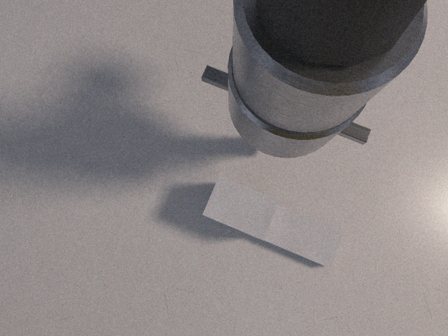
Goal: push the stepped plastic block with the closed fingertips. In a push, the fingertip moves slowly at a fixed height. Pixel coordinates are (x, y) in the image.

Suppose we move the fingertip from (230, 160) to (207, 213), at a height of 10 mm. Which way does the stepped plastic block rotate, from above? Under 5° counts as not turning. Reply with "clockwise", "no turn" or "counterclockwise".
counterclockwise
